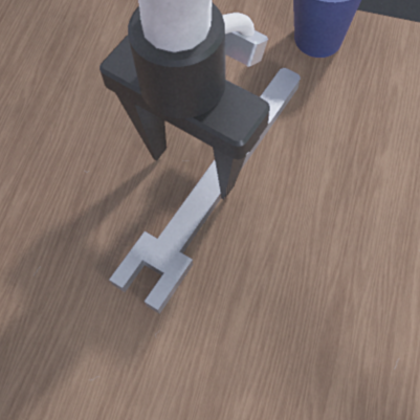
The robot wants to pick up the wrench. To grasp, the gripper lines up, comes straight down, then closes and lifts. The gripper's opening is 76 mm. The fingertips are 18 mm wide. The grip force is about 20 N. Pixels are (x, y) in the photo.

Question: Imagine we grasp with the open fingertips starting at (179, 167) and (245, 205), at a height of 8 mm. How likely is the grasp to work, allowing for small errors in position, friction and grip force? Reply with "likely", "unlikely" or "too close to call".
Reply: likely
